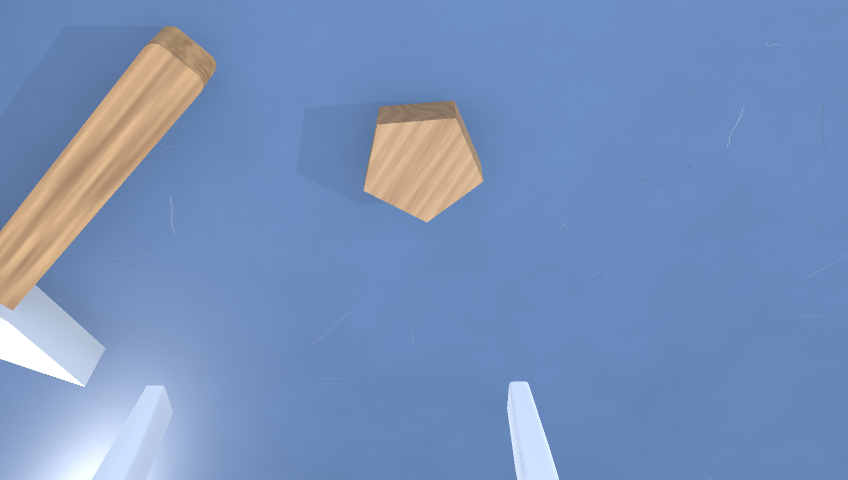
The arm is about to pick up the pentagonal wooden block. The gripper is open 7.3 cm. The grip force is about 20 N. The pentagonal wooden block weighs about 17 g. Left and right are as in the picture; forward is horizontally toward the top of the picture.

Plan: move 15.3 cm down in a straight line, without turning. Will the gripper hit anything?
No.
